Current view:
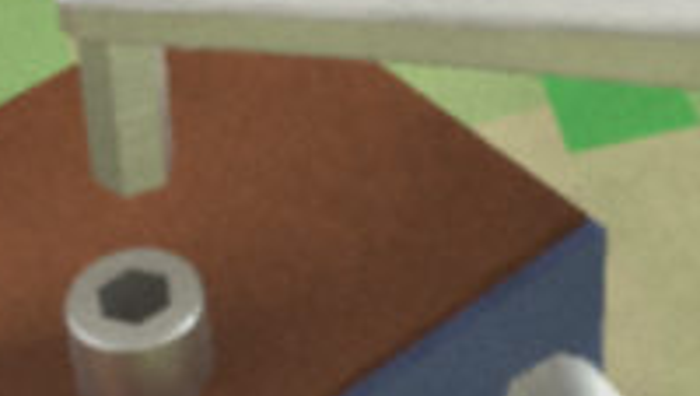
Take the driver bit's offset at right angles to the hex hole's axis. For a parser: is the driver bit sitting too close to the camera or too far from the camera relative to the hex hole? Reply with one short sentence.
It is too close to the camera.
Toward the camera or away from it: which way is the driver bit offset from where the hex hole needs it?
Toward
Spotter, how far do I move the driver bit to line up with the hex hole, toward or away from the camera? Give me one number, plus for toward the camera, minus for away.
-2 mm
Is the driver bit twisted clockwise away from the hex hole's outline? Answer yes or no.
Yes
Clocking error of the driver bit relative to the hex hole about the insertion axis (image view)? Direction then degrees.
CW 18 deg
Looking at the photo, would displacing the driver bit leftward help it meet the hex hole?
Yes
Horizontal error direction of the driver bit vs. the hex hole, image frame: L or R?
R
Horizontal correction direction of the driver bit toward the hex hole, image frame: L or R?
L
